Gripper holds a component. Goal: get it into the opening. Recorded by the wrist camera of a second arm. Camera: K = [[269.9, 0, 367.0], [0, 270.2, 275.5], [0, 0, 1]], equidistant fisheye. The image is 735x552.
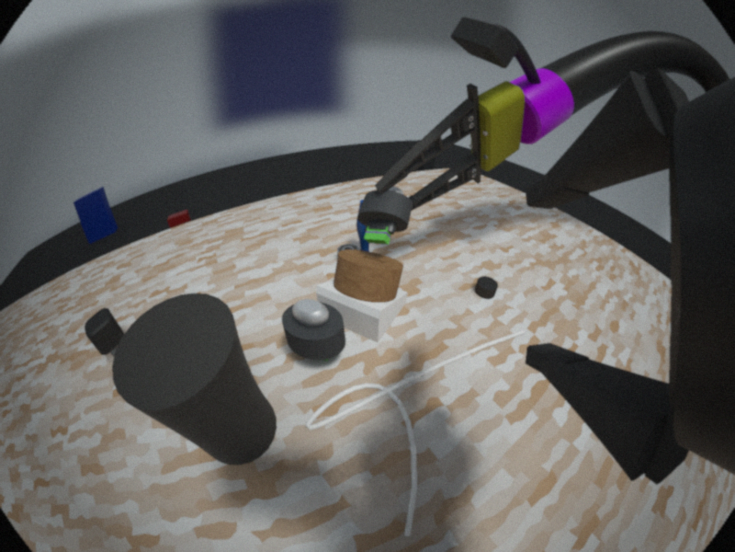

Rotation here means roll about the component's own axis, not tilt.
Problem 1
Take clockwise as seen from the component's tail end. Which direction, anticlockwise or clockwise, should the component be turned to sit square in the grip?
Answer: Anticlockwise
